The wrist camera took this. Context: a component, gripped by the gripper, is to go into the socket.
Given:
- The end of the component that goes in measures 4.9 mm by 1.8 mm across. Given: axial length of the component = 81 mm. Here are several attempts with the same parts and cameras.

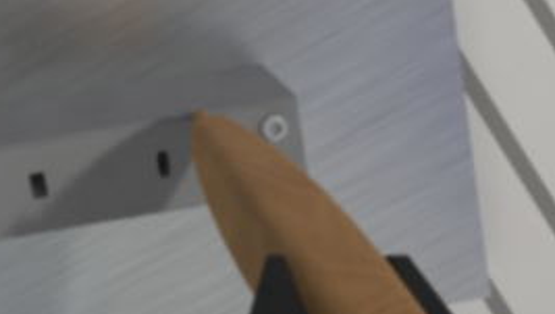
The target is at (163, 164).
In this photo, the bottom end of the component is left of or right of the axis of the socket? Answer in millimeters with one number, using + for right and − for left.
6.1
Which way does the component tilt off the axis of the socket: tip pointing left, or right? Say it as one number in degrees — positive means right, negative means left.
0.0
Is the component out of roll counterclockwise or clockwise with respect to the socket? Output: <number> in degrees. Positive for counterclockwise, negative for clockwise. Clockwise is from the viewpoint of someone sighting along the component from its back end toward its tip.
-10.1
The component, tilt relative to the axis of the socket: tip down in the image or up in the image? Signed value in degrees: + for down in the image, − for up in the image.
0.0
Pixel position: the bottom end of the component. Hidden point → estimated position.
(199, 120)
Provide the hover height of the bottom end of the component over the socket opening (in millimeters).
1.4 mm

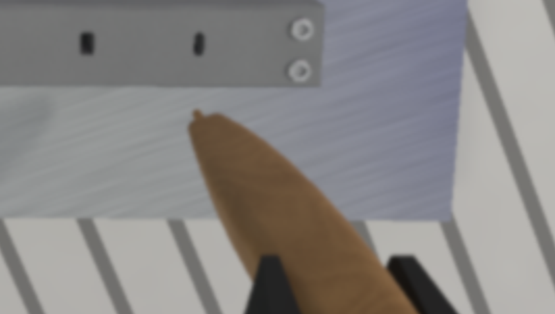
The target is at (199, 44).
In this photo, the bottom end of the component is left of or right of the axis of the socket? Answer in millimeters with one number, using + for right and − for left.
-7.4
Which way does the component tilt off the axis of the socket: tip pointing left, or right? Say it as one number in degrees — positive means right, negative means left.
-0.8
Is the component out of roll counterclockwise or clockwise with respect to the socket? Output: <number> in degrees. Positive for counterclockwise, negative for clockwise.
19.6
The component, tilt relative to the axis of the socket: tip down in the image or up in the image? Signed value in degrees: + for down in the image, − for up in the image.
2.2
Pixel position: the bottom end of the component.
(198, 120)
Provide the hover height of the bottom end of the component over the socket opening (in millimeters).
25.7 mm
